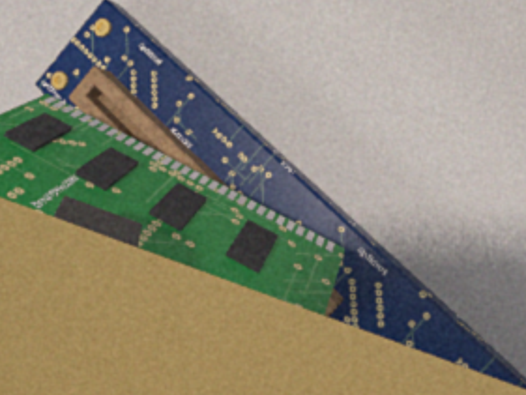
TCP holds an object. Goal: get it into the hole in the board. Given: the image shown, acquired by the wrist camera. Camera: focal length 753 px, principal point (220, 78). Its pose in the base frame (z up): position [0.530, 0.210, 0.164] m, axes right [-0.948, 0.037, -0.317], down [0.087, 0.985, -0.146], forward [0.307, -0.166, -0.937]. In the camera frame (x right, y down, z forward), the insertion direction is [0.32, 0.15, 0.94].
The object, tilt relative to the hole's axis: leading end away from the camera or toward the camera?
away
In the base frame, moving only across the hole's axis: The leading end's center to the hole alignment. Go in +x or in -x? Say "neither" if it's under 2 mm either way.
+x
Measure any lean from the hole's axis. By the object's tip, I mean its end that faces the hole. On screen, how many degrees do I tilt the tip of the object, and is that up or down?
20°, down
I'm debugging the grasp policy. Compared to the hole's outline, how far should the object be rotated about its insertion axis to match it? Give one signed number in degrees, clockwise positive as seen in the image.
13°
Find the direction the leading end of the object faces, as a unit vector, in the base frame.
[0.00, -0.34, -0.94]
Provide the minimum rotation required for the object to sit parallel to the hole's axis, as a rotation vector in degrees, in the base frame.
[20, 0, 0]
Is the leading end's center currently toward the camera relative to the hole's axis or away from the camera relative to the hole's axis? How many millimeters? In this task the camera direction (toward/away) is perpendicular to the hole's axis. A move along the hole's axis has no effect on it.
toward, 3.7 mm
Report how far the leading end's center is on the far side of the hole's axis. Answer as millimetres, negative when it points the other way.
-3.7
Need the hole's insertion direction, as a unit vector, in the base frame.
[0.00, 0.00, -1.00]
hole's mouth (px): (192, 192)
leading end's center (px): (189, 171)
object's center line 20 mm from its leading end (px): (150, 209)
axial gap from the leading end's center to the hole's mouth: 12.1 mm
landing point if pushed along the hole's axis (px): (209, 173)
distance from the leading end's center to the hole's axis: 5.5 mm
